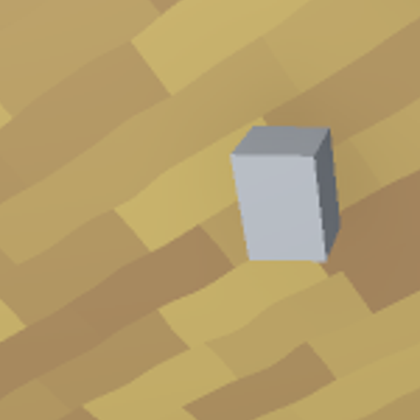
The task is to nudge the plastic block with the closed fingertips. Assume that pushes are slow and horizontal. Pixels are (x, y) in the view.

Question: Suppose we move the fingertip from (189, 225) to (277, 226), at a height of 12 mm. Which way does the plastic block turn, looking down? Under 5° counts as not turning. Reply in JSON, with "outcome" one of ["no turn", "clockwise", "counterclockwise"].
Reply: {"outcome": "counterclockwise"}
